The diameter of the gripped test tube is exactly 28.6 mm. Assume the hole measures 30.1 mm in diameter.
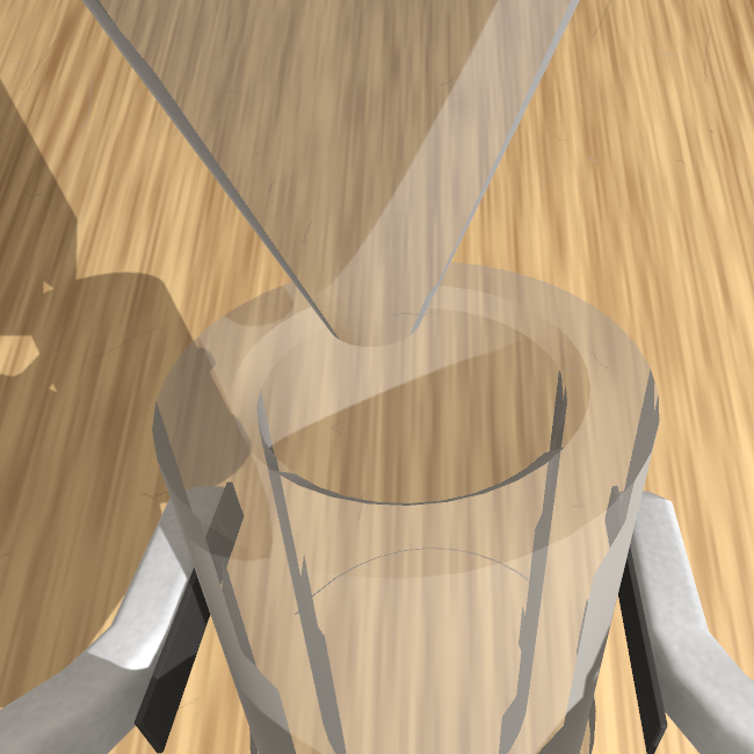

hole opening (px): [414, 370]
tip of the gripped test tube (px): [374, 318]
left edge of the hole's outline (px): [255, 380]
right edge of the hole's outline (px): [564, 361]
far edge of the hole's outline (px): [407, 293]
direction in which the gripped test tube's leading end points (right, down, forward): [-0.03, 0.80, 0.60]

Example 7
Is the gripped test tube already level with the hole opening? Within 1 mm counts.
no
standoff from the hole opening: 11 mm
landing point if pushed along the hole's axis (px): [383, 428]
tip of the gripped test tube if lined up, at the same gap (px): [410, 268]
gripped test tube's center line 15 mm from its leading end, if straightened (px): [359, 120]

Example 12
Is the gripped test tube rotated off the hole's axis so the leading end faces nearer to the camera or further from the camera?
further

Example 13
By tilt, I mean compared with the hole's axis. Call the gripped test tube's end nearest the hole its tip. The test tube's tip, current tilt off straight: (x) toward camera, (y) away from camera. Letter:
y

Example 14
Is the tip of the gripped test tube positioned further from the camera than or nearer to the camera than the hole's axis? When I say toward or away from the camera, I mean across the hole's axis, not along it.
nearer
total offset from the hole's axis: 9 mm
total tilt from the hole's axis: 3.3°
